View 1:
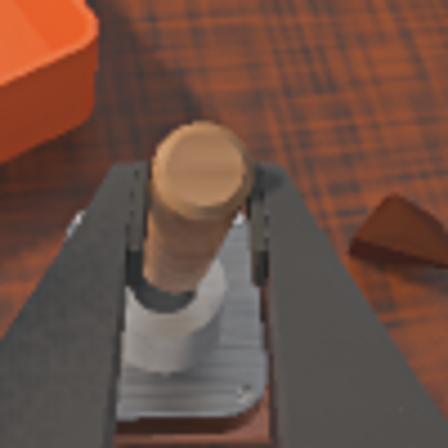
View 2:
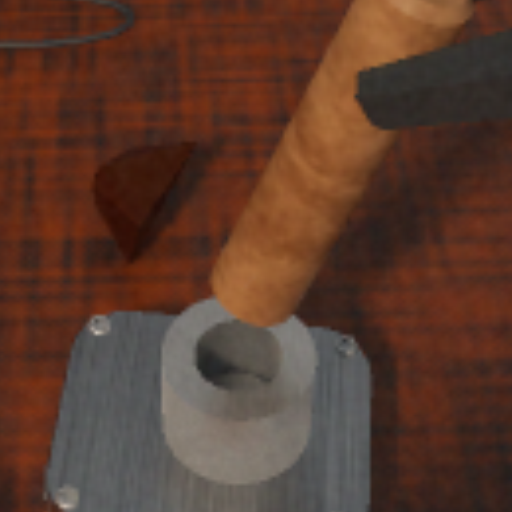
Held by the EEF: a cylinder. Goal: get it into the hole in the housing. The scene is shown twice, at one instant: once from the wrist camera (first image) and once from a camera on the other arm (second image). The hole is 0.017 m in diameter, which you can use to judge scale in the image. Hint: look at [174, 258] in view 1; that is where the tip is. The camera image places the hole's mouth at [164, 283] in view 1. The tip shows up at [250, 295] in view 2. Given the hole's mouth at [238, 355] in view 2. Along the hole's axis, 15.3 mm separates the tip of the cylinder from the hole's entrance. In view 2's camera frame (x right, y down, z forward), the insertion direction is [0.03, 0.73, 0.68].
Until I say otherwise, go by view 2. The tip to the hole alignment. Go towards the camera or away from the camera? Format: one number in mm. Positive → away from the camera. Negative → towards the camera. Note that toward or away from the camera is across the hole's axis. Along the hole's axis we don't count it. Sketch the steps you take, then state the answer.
View 2: tip at [250, 295], hole at [238, 355]
View 1: tip at [174, 258], hole at [164, 283]
Let g be the gap along the axis, d the offset away from view 2's camera, and s the offset to the right in view 2
s ≈ 1.8 mm
In view 2 it looks 10.9 mm out along the axis: 0.6 g + 0.8 d = 10.9
In view 1 it looks 2.3 mm across the axis (right is positive): 1.0 d + 0.08 s = 2.3
Solving: g = 15.3 mm, d = 2.2 mm
So: -2.2
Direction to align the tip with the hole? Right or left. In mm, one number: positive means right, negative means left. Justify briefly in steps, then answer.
Tip at [250, 295], hole at [238, 355]
Gap along the axis ≈ 15.3 mm
Pushed straight in, it lands at [248, 346]
Its miss has a component of 9.6 px right
Scale that way ≈ 5.24 px/mm
Offset = 9.6 / 5.24 = 1.8 mm
So: -1.8
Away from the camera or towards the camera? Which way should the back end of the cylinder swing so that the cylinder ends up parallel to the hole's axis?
towards
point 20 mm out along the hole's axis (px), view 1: [165, 242]
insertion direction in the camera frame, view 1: [-0.04, 0.64, 0.77]
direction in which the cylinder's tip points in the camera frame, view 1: [-0.10, 0.36, 0.93]
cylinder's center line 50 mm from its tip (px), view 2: [355, 108]
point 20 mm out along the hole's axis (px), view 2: [240, 288]
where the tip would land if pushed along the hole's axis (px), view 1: [174, 289]
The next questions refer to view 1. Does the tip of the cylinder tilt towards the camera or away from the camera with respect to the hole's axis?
away
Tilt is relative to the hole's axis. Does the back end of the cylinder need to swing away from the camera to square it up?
Yes
